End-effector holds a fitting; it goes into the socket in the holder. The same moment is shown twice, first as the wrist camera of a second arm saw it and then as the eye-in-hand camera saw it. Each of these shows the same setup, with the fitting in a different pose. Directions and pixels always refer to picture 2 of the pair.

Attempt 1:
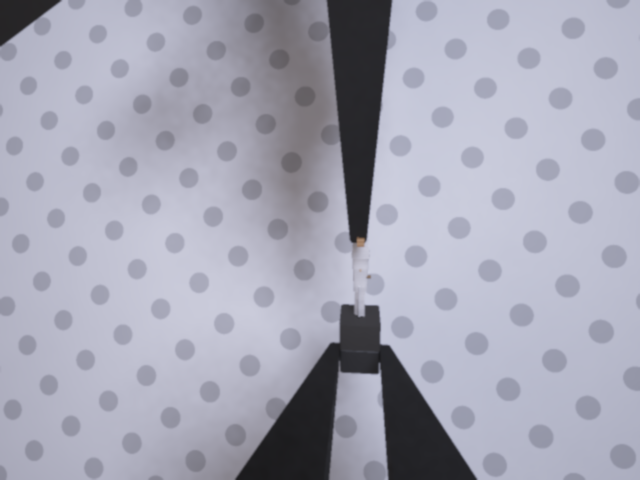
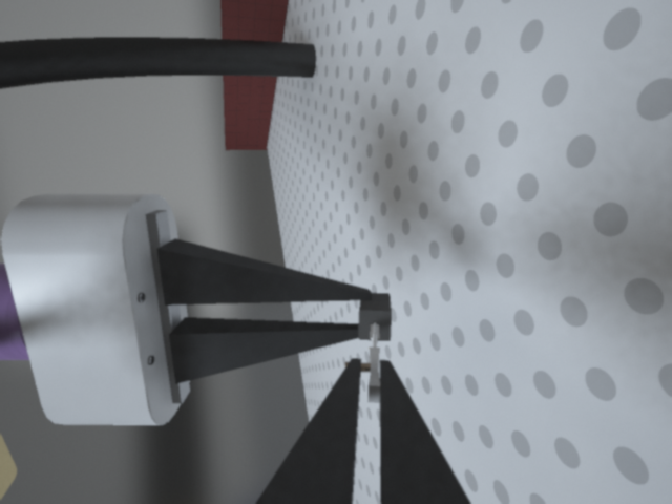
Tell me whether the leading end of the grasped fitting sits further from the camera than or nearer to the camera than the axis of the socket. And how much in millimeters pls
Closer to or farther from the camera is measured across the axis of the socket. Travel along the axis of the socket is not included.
0.0 mm
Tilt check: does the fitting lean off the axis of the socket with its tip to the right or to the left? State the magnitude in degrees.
0 deg
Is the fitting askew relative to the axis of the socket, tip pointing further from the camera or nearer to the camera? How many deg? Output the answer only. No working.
0 deg
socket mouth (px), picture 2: (374, 325)
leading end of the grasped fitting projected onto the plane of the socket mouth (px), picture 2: (374, 325)

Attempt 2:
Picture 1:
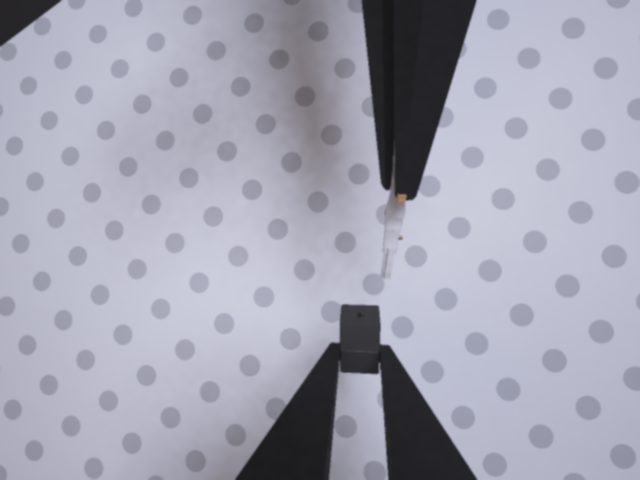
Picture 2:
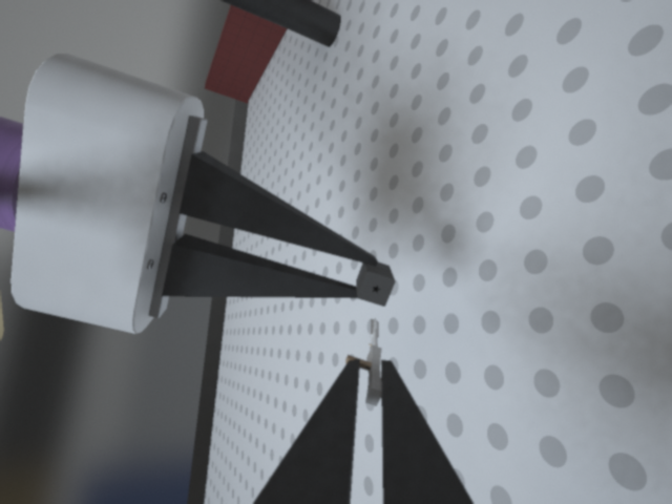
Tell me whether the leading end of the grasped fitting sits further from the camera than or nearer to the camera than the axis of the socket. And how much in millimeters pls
further, 9.2 mm
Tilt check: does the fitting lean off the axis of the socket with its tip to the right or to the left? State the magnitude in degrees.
right, 5 deg
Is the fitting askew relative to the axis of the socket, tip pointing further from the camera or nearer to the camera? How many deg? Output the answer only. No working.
nearer, 2 deg
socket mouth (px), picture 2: (376, 289)
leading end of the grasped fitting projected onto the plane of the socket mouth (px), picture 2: (371, 306)
